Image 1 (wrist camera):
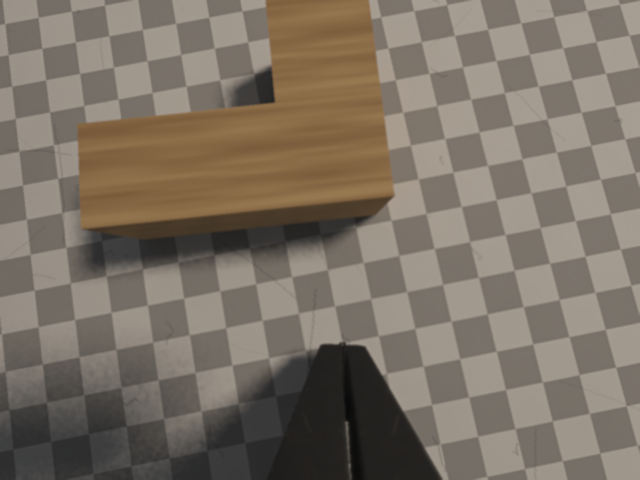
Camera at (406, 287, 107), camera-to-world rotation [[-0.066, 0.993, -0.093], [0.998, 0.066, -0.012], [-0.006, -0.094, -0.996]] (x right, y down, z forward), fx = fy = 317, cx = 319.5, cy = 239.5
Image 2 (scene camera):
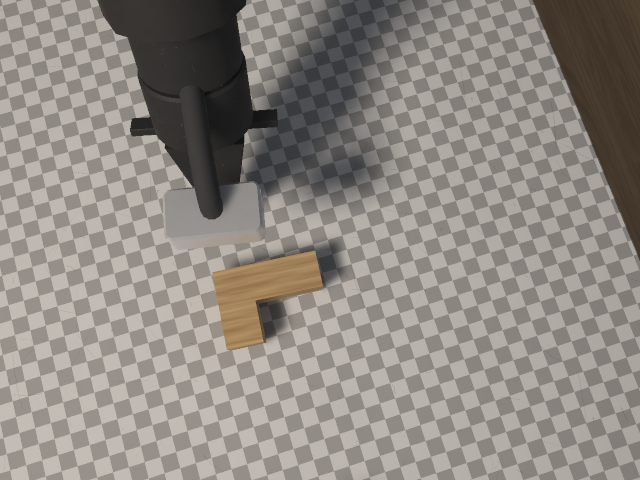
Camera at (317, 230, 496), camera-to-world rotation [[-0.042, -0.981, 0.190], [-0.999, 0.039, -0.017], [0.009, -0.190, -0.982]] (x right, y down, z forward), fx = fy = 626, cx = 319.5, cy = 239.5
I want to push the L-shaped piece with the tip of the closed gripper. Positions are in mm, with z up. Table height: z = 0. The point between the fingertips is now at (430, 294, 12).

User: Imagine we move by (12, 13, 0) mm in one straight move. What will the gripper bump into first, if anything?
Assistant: Nothing
